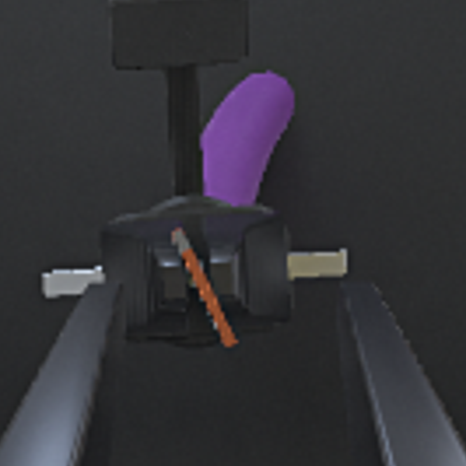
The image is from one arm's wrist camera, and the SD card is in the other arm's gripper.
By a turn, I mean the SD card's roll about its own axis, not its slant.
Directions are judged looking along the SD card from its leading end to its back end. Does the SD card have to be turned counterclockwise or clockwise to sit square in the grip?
clockwise
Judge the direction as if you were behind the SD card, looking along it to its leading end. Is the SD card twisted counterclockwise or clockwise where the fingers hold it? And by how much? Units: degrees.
clockwise, 22 degrees
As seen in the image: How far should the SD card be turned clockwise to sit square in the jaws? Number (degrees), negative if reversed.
22
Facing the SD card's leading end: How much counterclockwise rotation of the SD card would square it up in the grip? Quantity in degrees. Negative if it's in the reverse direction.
-22
